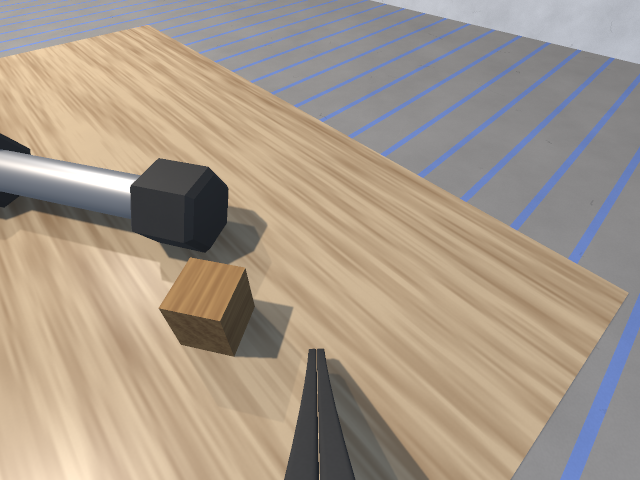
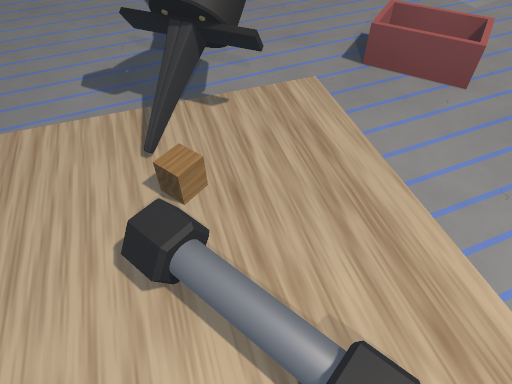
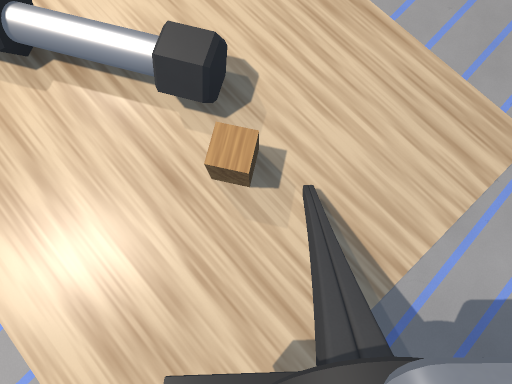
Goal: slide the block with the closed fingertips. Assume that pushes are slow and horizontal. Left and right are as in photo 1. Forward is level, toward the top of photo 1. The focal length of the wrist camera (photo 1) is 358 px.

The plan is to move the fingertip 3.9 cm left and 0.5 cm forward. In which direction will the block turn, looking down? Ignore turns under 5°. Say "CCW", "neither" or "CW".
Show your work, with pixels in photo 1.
The push goes from (316, 354) to (221, 342).
In photo 1, it goes mostly left.
The center of mass is at (212, 307). Projected to the push's height, it's at (216, 317).
The push's line passes below the center of mass.
Pushing left, below the center of mass, turns it clockwise.
Answer: CW
